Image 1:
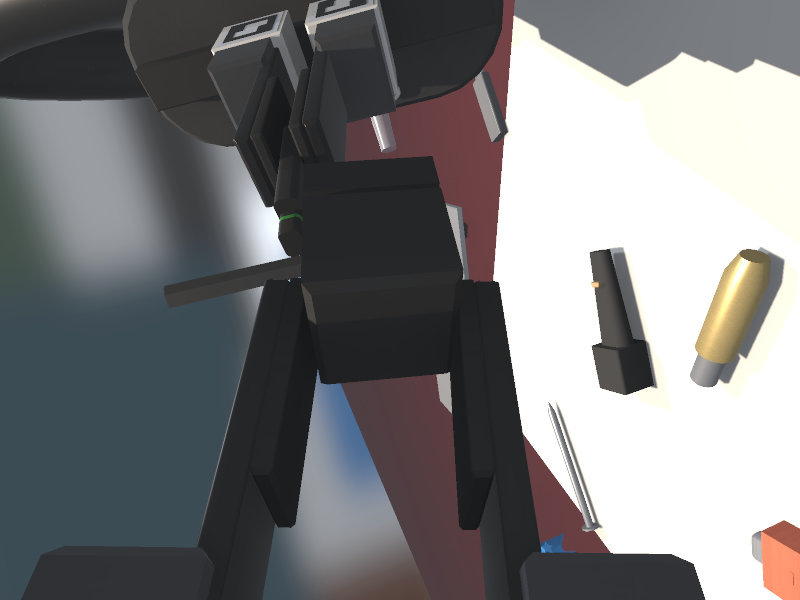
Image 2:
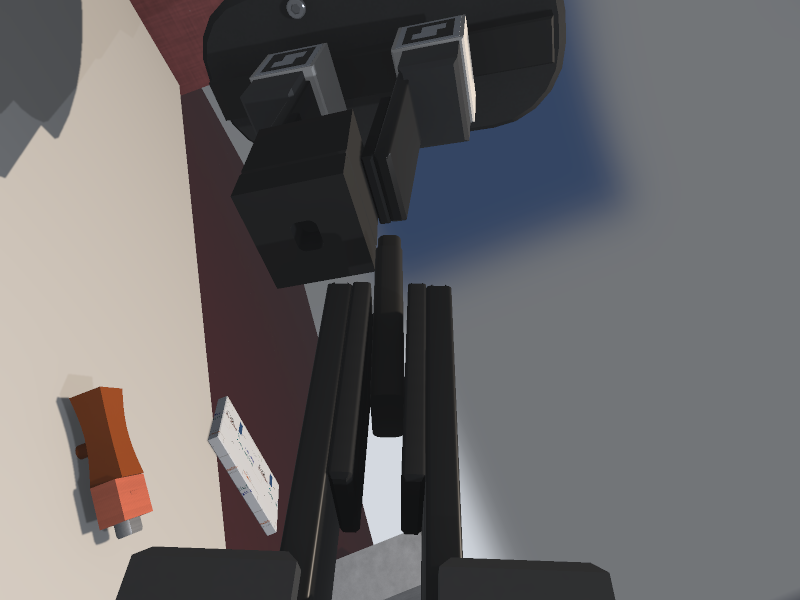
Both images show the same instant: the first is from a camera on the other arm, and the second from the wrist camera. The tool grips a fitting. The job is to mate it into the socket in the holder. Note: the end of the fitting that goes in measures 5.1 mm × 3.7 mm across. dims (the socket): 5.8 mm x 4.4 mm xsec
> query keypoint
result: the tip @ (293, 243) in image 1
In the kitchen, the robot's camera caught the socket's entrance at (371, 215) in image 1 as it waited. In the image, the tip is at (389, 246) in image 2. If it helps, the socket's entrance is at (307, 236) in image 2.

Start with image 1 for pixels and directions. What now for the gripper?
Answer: Tilt the fitting's rear end 4° nearer to the camera, pivoting on its tip. Turn it 13° anticlockwise, as seen from its rear end. Shift the fitting 12 mm to the right and 6 mm nearer to the camera. Then slide it straight in.
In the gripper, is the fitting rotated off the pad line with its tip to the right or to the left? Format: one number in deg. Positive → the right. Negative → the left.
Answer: 2
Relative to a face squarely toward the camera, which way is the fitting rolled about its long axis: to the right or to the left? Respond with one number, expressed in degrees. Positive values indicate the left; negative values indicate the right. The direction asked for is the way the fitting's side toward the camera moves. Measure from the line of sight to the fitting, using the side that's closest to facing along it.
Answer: 24
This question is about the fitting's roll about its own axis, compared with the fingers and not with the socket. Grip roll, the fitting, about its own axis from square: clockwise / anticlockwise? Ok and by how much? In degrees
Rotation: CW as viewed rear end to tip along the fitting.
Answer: 0°
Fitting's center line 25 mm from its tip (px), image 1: (299, 163)
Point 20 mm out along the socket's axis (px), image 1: (363, 144)
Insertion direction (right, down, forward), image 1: [0.11, 0.73, -0.67]
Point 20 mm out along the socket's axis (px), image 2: (288, 324)
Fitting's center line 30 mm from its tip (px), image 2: (388, 403)
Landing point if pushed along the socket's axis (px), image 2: (389, 245)
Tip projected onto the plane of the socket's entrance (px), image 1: (292, 245)
